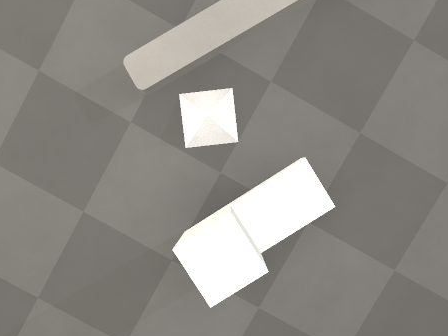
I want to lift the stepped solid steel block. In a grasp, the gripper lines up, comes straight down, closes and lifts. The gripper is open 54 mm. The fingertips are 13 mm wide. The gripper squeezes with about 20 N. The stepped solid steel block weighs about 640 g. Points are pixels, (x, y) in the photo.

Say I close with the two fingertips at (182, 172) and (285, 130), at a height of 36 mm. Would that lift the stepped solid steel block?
No.
